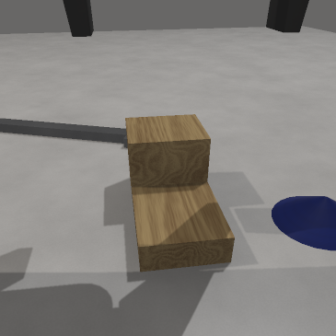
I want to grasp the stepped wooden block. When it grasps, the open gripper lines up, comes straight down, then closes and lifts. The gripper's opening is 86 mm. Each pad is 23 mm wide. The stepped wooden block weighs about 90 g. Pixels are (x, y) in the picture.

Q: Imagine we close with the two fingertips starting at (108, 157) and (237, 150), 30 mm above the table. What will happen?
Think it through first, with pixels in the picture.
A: Way in: clear.
The fingers overlap it by 16 mm from their tips.
Width at the pads: 48 mm
Once gripped, the pads press on it head-on.
Weight: about 90 g
Center of mass: (168, 178), 11 mm horizontally from the middle of where it's gripped
The pads can hold that.
Answer: It's held firmly, and lifts cleanly.
